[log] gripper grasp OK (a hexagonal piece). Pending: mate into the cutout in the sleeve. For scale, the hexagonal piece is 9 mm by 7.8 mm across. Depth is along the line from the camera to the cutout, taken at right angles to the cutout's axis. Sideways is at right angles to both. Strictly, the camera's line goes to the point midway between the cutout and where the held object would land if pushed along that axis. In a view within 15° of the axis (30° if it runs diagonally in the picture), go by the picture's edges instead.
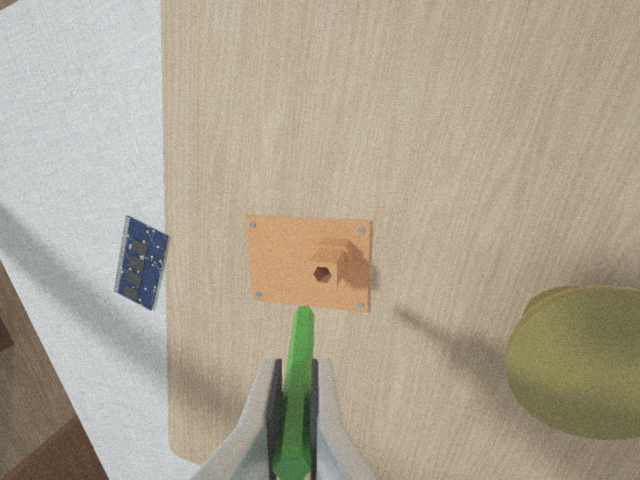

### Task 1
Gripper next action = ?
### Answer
Swing the hexagonal piece's tail end 13° to the left and 9° away from the viewer, pivoting on its tip. Move the hexagonal piece 2.2 mm to the left and 1.8 mm toward the viewer. Then guide it straight in.
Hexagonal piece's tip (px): [304, 313]
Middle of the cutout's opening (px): [322, 274]
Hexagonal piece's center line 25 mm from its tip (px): [301, 348]
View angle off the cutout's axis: 28°
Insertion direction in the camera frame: [0.25, -0.30, 0.92]
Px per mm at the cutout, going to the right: 1.9
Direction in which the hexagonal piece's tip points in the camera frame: [-0.01, -0.29, 0.96]
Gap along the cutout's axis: 36.3 mm
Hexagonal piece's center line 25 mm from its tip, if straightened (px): [283, 348]
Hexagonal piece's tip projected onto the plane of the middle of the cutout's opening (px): [324, 279]
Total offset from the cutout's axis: 2.8 mm
